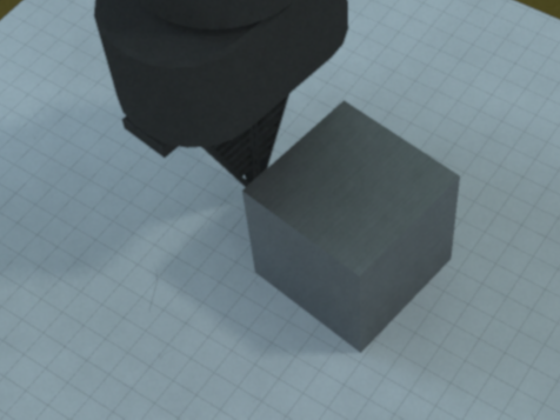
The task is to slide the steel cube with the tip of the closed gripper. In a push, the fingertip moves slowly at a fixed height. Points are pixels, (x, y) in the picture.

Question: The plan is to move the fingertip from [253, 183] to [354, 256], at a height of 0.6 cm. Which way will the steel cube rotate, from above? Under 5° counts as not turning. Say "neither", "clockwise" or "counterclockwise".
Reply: neither

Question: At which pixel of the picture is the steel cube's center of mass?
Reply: [352, 226]

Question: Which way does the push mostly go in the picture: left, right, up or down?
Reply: right
